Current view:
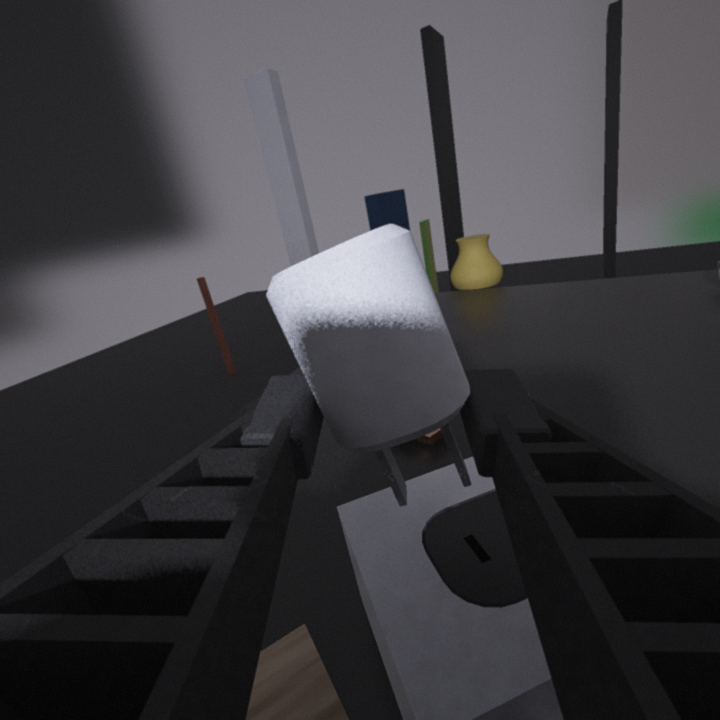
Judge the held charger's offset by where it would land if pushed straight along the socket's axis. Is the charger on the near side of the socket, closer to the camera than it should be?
No
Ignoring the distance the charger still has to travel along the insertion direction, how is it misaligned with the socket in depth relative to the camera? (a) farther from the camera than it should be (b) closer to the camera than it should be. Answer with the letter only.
a
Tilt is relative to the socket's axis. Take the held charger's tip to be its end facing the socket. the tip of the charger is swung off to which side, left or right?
right
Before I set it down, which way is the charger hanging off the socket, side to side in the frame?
Left
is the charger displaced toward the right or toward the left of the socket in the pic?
toward the left
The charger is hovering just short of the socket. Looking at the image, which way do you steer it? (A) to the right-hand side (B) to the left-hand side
A
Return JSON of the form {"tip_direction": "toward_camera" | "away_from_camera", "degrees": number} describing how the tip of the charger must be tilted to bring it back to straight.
{"tip_direction": "away_from_camera", "degrees": 5}
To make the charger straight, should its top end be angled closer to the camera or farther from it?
It should be angled closer to the camera.
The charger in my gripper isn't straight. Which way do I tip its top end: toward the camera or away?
Toward the camera.
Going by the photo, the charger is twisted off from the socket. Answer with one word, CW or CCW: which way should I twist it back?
CCW
